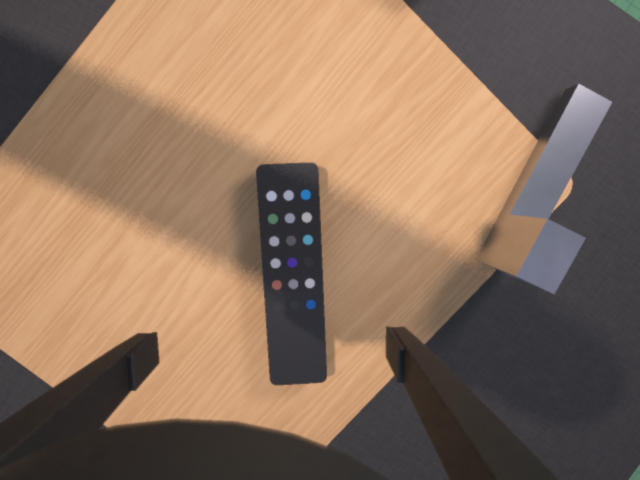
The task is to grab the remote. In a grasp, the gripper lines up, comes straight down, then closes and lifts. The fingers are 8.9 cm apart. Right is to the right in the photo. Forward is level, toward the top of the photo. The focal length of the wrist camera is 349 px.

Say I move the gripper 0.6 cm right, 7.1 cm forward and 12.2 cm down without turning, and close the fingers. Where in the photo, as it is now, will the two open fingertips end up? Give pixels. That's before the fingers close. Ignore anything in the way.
(233, 176) and (358, 175)

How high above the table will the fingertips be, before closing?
1.1 cm

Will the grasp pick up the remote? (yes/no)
yes

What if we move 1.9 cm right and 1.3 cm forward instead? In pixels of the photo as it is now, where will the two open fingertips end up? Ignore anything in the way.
(205, 315) and (432, 309)

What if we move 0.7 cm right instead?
(178, 347) and (403, 341)

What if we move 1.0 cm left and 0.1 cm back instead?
(132, 351) and (359, 345)

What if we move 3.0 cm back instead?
(163, 417) and (383, 410)

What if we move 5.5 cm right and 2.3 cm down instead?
(300, 323) and (489, 319)

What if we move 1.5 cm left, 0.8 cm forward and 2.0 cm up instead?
(87, 351) and (356, 344)

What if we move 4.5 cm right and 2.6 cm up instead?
(266, 380) and (536, 372)

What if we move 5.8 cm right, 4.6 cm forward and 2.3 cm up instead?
(308, 238) and (585, 233)
